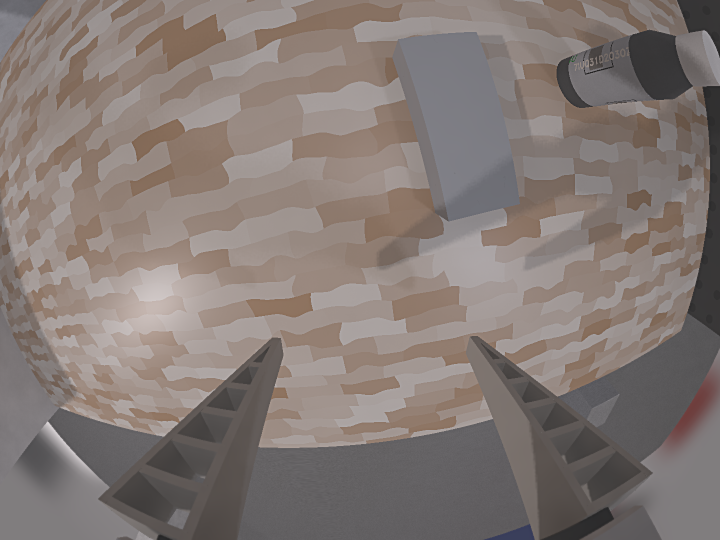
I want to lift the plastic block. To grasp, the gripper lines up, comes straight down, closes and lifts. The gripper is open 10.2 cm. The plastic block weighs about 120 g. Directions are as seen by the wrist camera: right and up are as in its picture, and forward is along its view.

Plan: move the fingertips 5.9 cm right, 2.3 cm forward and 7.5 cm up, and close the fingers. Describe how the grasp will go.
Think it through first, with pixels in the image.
Open fingertips: [388, 214] and [532, 222]
Their height above the table: 0.6 cm
Way in: clear.
The fingers overlap it by 2.2 cm from their tips.
They only catch its edge, so the first finger pushes it aside.
Answer: A finger catches its edge, and pushes it aside.
